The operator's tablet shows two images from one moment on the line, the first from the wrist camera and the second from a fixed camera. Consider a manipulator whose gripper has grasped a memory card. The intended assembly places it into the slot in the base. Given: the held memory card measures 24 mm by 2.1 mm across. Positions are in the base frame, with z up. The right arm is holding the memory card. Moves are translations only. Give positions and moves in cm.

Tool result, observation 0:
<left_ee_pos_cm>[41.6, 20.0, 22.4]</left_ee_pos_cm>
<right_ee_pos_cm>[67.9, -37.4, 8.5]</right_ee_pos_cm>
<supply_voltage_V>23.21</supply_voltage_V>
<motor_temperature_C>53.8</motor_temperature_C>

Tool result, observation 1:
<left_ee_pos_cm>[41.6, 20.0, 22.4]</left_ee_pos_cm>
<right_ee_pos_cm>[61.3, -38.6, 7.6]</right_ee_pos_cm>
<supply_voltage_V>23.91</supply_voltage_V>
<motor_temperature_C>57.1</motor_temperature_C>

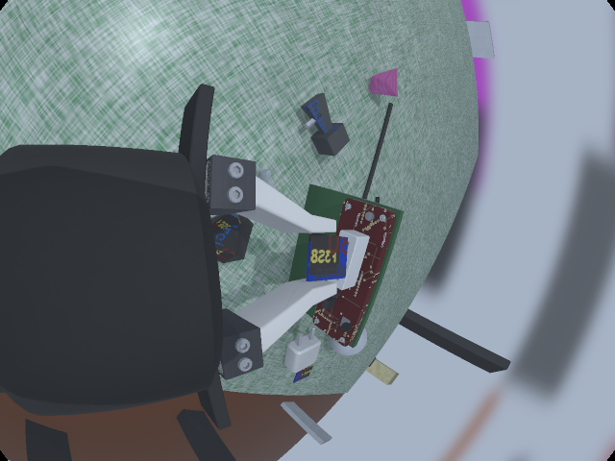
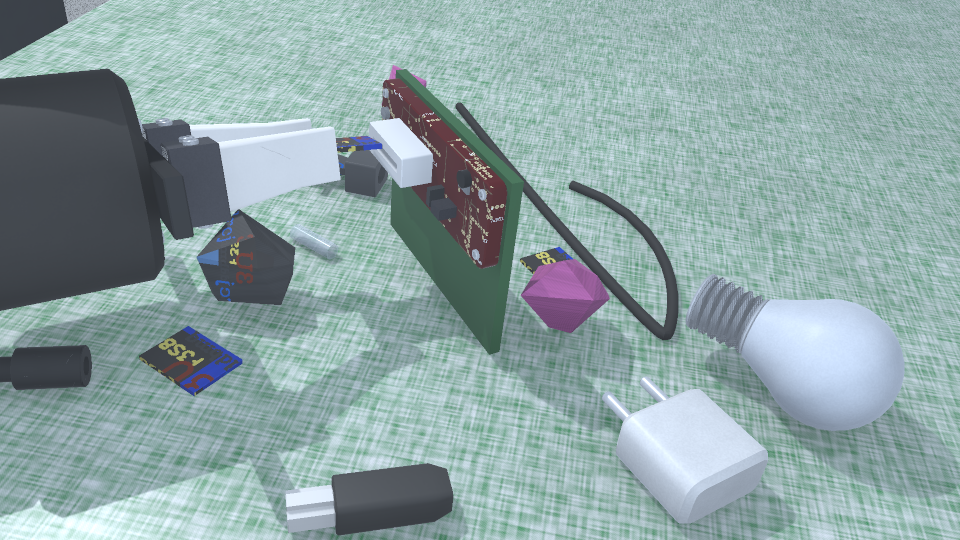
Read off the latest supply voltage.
23.91 V

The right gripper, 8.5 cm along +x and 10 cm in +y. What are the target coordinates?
[69.8, -28.6, 7.6]
